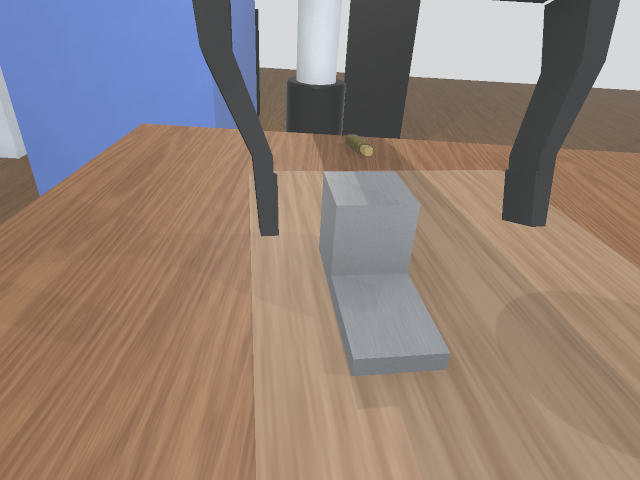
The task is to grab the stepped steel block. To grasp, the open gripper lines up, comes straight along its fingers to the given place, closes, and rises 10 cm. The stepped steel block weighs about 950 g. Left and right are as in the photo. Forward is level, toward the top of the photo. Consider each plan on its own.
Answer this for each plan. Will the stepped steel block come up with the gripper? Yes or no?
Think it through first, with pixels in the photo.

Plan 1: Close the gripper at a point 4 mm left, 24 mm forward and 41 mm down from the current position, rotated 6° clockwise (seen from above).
Open fingertips: (272, 274) and (471, 275)
Their height above the table: 19 mm
Way in: clear.
The fingers overlap it by 38 mm from their tips.
Width at the pads: 42 mm
Once gripped, the pads press on it head-on.
Weight: about 950 g
Center of mass: (367, 245)
The pads can hold that.
Answer: Yes

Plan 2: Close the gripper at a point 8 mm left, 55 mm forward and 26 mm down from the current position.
Open fingertips: (271, 223) and (451, 217)
Their height above the table: 34 mm
Way in: clear.
The fingers overlap it by 22 mm from their tips.
Width at the pads: 42 mm
Once gripped, the pads press on it head-on.
Weight: about 950 g
Center of mass: (367, 245)
The pads can hold that.
Answer: Yes

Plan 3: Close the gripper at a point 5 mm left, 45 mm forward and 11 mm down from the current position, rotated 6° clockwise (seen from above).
Open fingertips: (275, 201) and (471, 205)
Their height above the table: 49 mm
Way in: clear.
The fingers overlap it by 7 mm from their tips.
Width at the pads: 43 mm
Once gripped, the pads press on it head-on.
Weight: about 950 g
Center of mass: (367, 245)
The pads can hold that.
Answer: Yes

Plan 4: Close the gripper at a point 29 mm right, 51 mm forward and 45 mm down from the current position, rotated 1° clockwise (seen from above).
Open fingertips: (337, 259) and (509, 252)
Their height above the table: 16 mm
Way in: a finger hits the stepped steel block at (327, 180).
Answer: No

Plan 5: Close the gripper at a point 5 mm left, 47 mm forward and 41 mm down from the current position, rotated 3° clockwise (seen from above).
Open fingertips: (275, 251) and (456, 249)
Their height above the table: 19 mm
Way in: clear.
The fingers overlap it by 38 mm from their tips.
Width at the pads: 42 mm
Once gripped, the pads press on it head-on.
Weight: about 950 g
Center of mass: (367, 245)
The pads can hold that.
Answer: Yes
